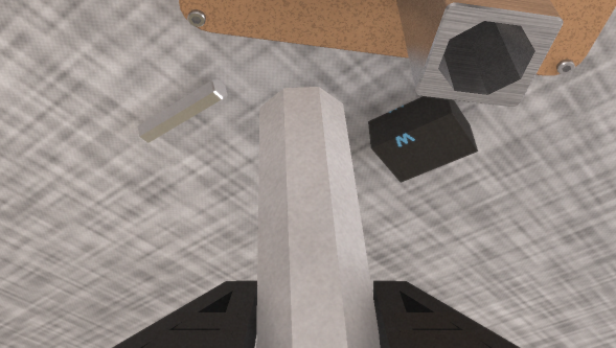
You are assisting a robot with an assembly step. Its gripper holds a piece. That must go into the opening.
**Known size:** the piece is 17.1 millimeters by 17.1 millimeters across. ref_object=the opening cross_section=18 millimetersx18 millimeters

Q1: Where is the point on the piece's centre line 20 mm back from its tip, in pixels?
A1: (306, 190)

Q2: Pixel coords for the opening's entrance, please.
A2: (486, 59)

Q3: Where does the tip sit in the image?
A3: (301, 115)

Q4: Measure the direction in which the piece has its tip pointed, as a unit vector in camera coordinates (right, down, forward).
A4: [-0.07, -0.66, 0.75]

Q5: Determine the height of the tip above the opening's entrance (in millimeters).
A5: 4.5

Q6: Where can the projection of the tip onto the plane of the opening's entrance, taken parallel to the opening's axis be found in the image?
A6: (302, 100)

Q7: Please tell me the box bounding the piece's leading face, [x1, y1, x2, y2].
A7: [264, 87, 337, 140]

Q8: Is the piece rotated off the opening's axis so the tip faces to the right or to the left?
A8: left

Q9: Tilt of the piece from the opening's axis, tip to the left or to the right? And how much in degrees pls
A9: 4° left

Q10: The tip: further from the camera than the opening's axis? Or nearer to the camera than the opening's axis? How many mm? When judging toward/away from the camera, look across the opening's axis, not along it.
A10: 2.9 mm further

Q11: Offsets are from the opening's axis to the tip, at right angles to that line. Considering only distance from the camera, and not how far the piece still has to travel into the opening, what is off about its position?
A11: It is too far from the camera

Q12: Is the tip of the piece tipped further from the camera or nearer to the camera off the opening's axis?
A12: nearer

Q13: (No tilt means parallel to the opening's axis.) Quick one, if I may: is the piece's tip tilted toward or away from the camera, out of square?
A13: Toward

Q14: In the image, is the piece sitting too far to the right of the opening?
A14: No

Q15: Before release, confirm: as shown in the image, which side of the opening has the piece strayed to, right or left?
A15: Left

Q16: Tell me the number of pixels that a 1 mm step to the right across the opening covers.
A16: 5.1

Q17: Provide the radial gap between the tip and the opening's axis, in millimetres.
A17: 39.3
